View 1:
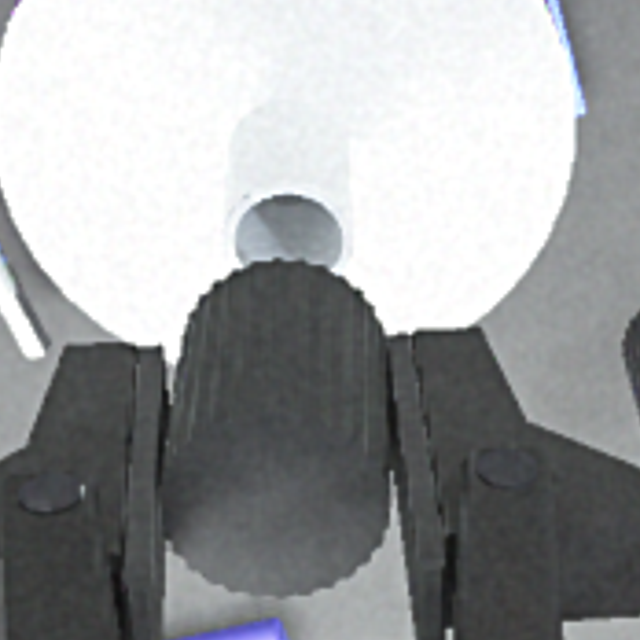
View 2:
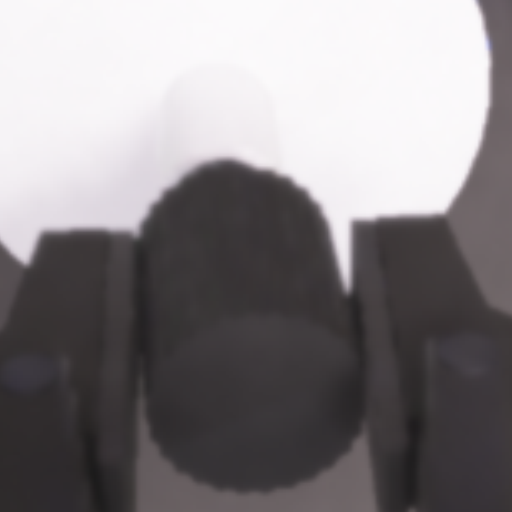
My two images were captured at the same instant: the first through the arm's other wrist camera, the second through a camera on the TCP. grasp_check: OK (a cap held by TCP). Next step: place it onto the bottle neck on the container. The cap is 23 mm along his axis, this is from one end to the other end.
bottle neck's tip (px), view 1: (288, 242)
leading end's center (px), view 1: (284, 347)
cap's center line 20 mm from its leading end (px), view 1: (275, 484)
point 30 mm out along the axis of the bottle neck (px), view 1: (289, 426)
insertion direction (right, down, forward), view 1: [-0.08, -0.53, 0.85]
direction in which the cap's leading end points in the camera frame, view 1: [-0.05, -0.53, 0.85]
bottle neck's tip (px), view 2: (223, 203)
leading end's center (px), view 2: (233, 250)
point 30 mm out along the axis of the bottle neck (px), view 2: (240, 390)
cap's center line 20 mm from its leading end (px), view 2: (255, 383)
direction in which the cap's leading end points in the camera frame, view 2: [-0.18, -0.52, 0.84]
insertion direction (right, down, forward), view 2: [-0.14, -0.52, 0.84]
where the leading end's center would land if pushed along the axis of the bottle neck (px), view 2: (227, 174)
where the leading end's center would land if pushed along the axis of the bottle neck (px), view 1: (284, 271)
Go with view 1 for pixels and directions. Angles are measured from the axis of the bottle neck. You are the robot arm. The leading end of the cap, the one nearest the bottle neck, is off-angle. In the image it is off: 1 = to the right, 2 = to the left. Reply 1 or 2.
1
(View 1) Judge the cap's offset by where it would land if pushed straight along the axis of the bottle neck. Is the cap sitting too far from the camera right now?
Yes
